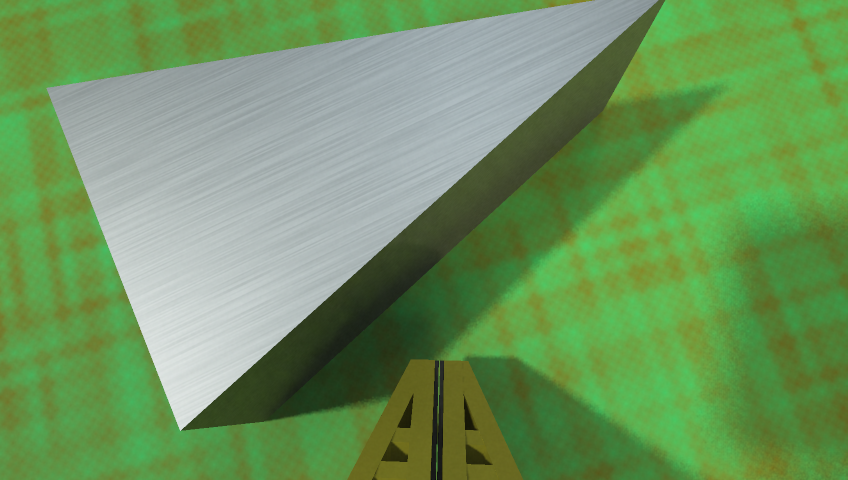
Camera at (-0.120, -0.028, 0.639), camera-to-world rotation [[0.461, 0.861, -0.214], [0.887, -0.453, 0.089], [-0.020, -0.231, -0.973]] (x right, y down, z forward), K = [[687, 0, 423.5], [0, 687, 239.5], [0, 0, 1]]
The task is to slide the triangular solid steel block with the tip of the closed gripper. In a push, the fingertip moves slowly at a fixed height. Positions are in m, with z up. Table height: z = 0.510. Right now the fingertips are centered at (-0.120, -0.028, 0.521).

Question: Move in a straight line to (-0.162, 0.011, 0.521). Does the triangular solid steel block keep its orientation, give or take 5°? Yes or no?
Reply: No
